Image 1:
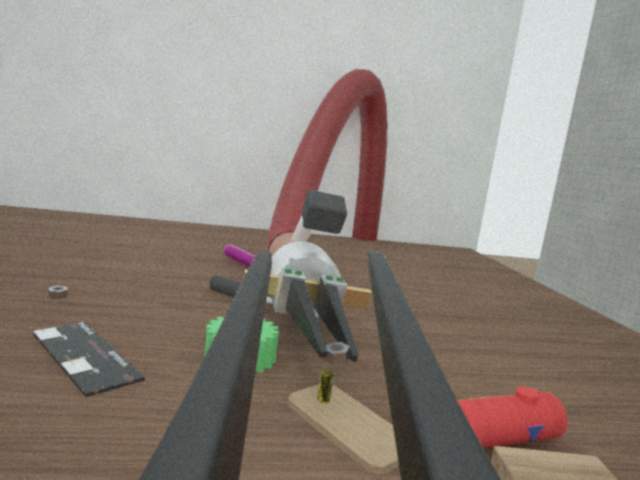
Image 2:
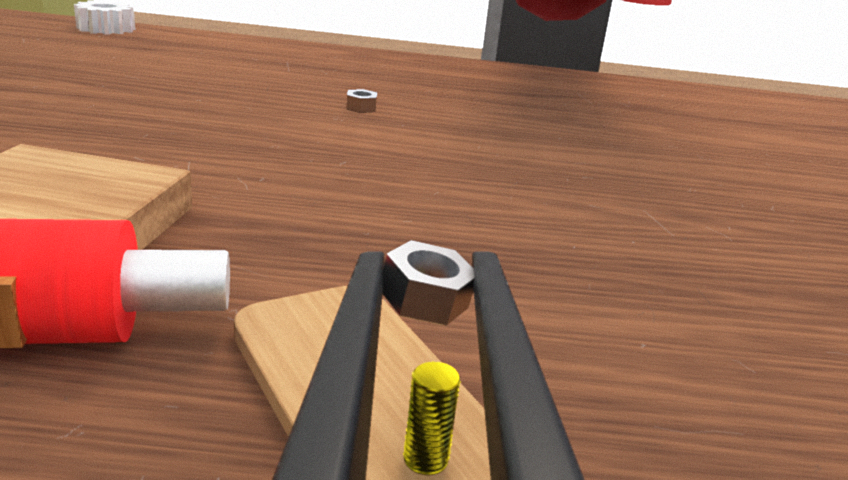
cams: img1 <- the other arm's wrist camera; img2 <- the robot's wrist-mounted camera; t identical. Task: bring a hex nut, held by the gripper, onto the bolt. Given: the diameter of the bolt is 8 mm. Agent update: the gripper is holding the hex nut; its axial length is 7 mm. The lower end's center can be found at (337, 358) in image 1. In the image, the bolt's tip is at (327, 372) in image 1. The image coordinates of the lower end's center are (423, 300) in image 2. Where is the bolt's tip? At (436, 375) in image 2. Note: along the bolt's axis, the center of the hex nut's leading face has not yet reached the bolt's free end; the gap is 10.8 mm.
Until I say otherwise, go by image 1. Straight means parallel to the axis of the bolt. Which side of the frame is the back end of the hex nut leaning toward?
Left
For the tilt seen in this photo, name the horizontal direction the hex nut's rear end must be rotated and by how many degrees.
Right, 8°
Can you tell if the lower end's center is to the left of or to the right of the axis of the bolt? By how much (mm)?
4.4 mm right
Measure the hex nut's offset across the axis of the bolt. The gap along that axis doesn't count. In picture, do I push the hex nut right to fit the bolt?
No
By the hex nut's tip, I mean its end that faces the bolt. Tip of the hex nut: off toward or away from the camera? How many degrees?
Away, 2°
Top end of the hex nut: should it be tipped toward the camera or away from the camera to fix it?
away
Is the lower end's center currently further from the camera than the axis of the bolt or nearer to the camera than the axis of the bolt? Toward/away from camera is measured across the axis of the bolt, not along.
nearer
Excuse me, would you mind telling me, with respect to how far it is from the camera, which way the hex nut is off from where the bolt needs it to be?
Too near the camera
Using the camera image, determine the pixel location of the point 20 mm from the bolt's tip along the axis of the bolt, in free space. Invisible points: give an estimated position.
(331, 339)
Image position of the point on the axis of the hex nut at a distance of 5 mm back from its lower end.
(336, 350)
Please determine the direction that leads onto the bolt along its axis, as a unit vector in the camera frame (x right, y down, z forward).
[-0.12, 0.97, 0.20]
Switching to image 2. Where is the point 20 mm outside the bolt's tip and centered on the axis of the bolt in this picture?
(450, 266)
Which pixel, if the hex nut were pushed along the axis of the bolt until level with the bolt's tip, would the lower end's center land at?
(416, 355)
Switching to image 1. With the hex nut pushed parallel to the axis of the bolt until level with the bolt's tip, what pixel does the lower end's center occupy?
(334, 376)
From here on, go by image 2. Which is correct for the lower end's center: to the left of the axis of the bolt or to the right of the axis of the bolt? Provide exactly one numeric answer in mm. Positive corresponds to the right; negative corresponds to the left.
-3.6
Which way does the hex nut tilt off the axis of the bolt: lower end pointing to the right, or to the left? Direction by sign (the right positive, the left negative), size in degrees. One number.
-8
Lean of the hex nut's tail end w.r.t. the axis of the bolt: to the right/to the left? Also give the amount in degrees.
8° right
